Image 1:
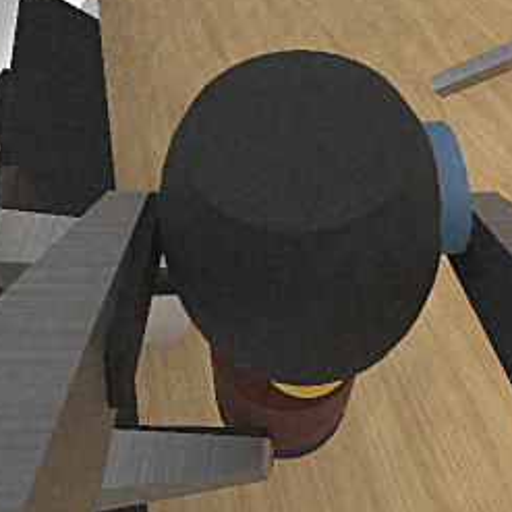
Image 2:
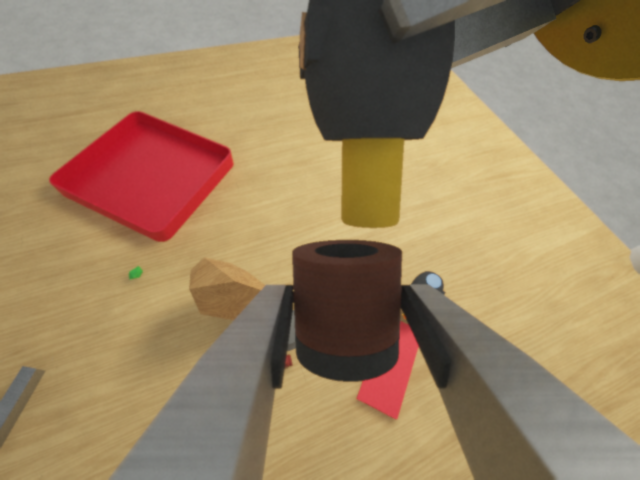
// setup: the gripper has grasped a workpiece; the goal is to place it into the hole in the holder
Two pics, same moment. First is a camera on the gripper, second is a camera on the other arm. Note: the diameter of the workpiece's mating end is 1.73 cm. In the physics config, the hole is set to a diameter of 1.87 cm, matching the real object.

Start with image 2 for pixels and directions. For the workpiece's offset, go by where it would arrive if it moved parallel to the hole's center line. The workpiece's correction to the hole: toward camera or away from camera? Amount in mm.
Toward camera, 5 mm.
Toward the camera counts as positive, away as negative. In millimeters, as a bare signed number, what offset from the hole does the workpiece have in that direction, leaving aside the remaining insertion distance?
-5
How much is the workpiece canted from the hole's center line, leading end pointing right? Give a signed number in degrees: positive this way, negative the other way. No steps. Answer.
-1.2
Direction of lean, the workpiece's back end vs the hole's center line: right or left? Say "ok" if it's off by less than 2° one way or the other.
ok
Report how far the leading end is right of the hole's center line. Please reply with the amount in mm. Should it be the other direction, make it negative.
7
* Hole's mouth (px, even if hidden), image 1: (286, 329)
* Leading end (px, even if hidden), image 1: (306, 351)
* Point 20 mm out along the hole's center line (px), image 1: (290, 282)
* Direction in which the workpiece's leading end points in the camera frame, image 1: [0.06, 0.68, 0.73]
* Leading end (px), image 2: (369, 221)
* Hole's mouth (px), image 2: (346, 249)
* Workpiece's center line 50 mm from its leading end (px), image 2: (376, 31)
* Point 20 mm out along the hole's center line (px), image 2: (346, 180)
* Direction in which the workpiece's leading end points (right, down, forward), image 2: [0.01, 0.96, 0.27]
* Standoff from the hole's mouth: 8 mm
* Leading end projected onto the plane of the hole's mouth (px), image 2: (369, 246)
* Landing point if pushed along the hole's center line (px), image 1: (303, 367)
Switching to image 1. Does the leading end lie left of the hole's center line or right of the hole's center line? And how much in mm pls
Right, 4 mm
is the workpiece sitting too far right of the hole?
yes
